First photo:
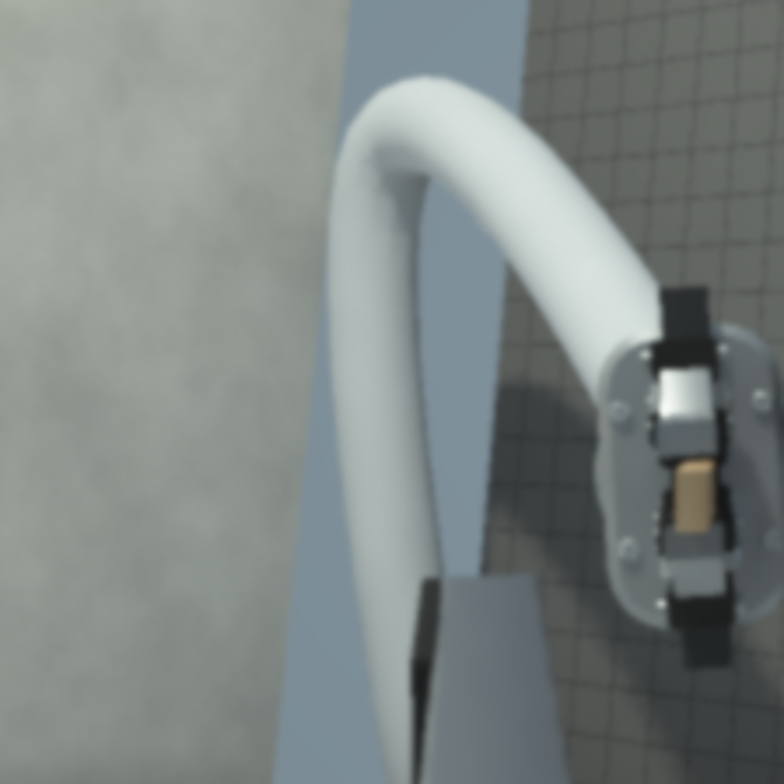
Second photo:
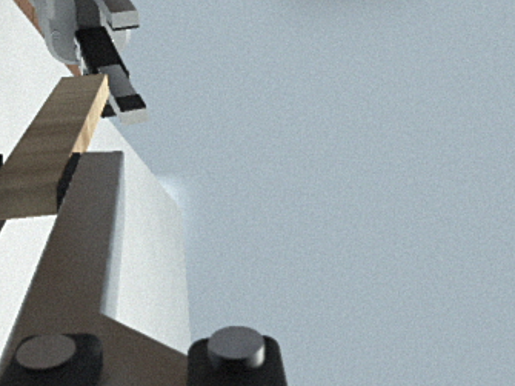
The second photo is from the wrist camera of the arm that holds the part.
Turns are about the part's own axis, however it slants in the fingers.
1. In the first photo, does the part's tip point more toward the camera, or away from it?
toward

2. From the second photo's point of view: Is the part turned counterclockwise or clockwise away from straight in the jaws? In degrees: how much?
5 deg counterclockwise

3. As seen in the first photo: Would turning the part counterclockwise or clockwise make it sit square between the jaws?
counterclockwise
